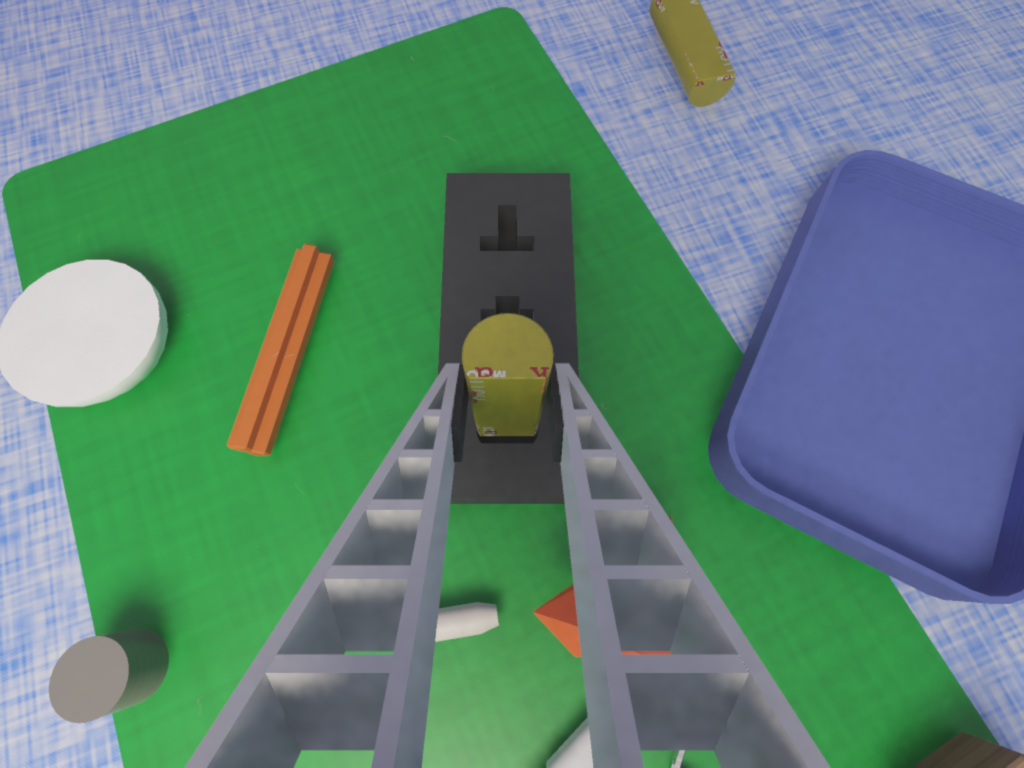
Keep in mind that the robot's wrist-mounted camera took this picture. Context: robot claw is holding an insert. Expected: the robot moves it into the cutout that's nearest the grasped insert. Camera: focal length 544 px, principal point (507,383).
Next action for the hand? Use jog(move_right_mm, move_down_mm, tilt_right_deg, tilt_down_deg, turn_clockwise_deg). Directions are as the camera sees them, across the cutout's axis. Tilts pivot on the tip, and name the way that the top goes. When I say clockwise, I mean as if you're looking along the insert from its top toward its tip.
jog(0.0, -0.1, 0, 0, 0)
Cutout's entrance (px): (507,424)
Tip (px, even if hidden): (507,418)
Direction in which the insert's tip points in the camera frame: [0.00, 0.32, 0.95]
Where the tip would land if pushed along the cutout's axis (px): (507,425)
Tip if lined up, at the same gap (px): (507,417)
